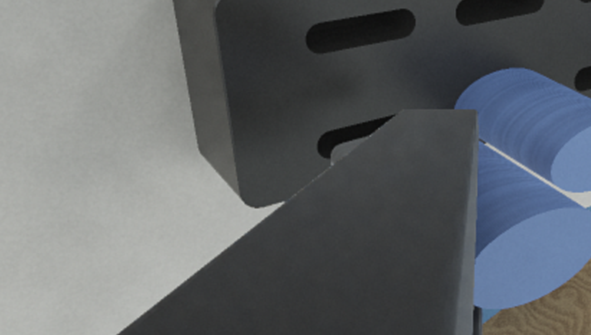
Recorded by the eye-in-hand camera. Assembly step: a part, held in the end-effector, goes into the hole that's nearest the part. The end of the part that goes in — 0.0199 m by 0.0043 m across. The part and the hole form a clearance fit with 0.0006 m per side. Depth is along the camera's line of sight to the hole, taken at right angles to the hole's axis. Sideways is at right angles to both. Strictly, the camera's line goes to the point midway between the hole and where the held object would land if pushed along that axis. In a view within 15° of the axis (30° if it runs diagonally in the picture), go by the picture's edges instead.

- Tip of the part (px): (382, 143)
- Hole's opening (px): (370, 134)
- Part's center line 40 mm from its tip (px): (519, 244)
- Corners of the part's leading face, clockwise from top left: (330, 146), (429, 118), (430, 140), (333, 168)
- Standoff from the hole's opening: 0.0131 m
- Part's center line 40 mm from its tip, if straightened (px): (519, 244)
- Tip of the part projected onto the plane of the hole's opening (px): (348, 117)
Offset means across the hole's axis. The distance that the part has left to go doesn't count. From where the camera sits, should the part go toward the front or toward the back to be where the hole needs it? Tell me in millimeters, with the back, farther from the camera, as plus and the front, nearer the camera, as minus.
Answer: +5.9 mm
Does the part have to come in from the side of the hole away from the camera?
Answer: No
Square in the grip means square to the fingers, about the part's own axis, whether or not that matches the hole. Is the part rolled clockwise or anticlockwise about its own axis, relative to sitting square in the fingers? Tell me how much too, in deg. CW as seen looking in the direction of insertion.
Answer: 0 deg
